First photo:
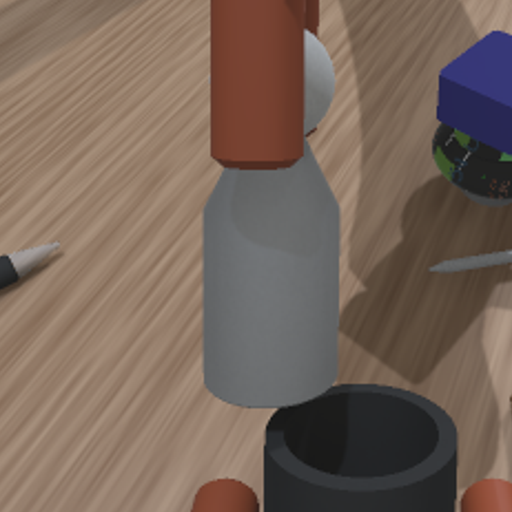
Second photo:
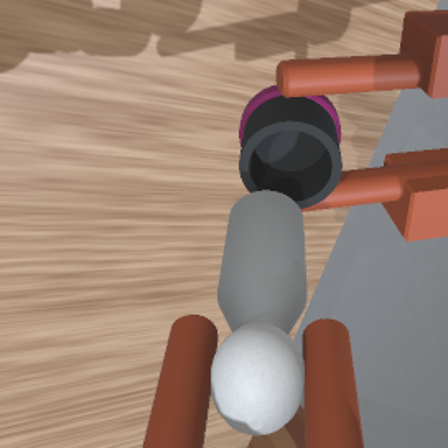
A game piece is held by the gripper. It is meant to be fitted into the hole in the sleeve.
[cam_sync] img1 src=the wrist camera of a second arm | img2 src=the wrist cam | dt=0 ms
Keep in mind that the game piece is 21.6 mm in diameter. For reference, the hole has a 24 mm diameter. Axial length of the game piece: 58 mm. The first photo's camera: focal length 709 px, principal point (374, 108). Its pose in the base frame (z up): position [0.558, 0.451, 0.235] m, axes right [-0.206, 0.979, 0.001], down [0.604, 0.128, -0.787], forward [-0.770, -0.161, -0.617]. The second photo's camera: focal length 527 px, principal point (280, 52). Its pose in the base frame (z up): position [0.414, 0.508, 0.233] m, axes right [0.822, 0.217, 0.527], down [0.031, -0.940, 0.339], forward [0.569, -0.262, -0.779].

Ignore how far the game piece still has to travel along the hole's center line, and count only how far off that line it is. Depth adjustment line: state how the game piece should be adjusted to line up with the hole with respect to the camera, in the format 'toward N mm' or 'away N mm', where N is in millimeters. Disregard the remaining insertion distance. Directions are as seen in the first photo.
toward 7.5 mm

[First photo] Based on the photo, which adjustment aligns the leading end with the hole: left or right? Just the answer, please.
Right
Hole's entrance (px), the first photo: (361, 430)
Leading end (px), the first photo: (271, 375)
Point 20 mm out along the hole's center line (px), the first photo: (363, 305)
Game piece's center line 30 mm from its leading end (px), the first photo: (272, 196)
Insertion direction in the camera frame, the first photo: [-0.02, 0.99, 0.10]
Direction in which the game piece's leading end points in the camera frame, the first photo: [-0.02, 0.99, 0.10]
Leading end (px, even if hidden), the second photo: (266, 220)
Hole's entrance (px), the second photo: (290, 167)
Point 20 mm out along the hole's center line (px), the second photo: (291, 211)
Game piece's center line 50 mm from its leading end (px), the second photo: (257, 384)
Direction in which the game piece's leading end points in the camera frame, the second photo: [0.01, -0.36, 0.93]
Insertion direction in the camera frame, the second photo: [0.01, -0.36, 0.93]
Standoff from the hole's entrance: 5.4 mm
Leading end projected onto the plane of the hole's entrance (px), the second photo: (266, 209)
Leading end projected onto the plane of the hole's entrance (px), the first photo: (271, 407)

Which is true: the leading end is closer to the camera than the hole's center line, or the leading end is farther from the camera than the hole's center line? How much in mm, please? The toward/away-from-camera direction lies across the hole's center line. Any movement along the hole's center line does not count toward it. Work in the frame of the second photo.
Farther, 14.7 mm

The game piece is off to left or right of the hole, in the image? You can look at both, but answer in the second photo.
Left

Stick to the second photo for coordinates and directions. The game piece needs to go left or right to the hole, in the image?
Right
